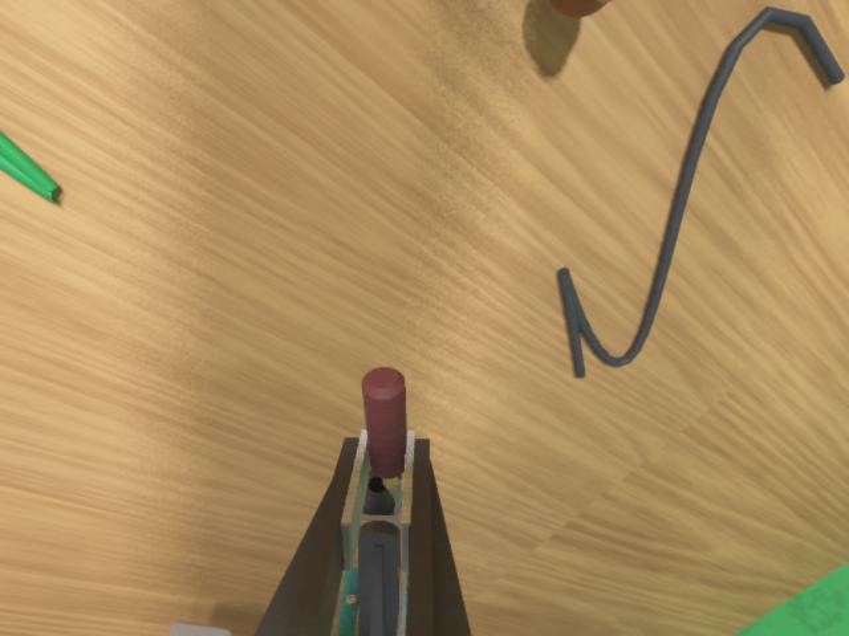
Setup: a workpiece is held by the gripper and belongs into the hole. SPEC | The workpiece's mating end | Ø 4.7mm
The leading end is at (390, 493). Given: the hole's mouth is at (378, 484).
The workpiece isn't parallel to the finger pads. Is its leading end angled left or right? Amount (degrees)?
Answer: 0 degrees
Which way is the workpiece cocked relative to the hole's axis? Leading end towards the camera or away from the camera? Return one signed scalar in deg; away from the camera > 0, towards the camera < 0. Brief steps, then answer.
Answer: Leading end at (390, 493)
50 mm back along its center line: (384, 394)
If it were straight, that would be at (394, 388)
The difference has a component of 5.2 px towards the camera
At about 2.69 px/mm, that's 5.2 / 2.69 = 1.9 mm
Its rear end leans asin(1.9 / 50) = 2° that way, so its leading end points away from the camera
Final answer: 2
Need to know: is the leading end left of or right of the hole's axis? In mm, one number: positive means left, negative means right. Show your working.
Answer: Leading end at (390, 493), hole at (378, 484)
Gap along the axis ≈ 1.6 mm
Pushed straight in, it lands at (390, 495)
Its miss has a component of 12.9 px right
Scale that way ≈ 2.96 px/mm
Offset = 12.9 / 2.96 = 4.4 mm
Final answer: -4.4
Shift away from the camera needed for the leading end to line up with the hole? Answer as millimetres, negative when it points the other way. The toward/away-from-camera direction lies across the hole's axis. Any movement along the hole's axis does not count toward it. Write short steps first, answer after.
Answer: Leading end at (390, 493), hole at (378, 484)
Gap along the axis ≈ 1.6 mm
Pushed straight in, it lands at (390, 495)
Its miss has a component of 11.3 px towards the camera
Scale that way ≈ 2.6 px/mm
Offset = 11.3 / 2.6 = 4.3 mm
Final answer: 4.3
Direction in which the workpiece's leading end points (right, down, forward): [-0.01, 0.76, 0.65]
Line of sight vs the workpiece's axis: 31 degrees
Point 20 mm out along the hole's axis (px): (378, 447)
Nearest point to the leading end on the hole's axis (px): (378, 481)
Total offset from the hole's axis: 6.2 mm
